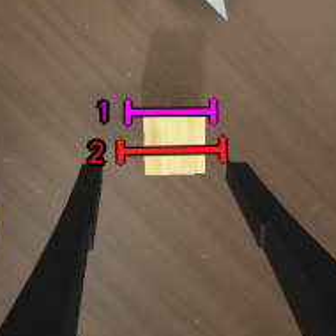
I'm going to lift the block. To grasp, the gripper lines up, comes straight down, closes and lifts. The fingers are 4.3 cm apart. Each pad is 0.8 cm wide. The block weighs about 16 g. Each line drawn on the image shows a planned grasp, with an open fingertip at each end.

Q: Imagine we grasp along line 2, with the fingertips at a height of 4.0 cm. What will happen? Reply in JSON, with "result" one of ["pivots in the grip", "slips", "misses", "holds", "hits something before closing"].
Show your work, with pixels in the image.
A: Open fingertips: [120, 151] and [222, 149]
Way in: clear.
Between the pads: nothing. They close 0.4 cm short of it.
Answer: {"result": "misses"}
